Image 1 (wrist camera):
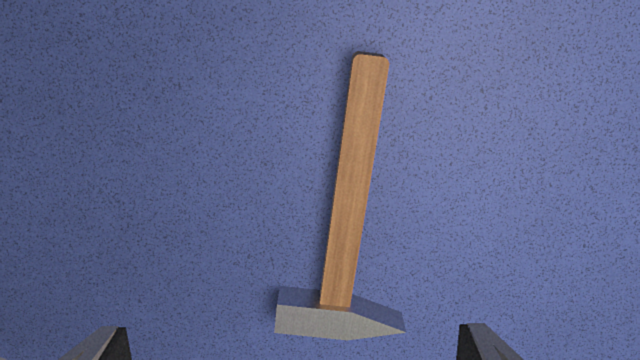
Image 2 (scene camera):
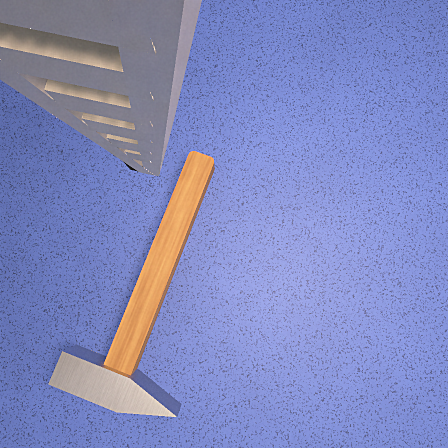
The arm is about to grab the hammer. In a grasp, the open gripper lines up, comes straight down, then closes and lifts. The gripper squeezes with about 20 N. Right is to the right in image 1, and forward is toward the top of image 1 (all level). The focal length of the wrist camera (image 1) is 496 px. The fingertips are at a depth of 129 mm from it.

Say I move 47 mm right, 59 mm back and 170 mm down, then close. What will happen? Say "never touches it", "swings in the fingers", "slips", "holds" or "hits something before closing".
holds

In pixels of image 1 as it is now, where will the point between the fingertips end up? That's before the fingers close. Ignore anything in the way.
(387, 241)

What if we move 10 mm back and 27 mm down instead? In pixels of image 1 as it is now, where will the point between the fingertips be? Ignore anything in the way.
(298, 313)

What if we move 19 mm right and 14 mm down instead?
(362, 312)

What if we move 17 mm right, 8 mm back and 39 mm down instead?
(349, 288)

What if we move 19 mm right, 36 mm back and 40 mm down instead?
(354, 354)

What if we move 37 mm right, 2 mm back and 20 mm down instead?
(420, 308)
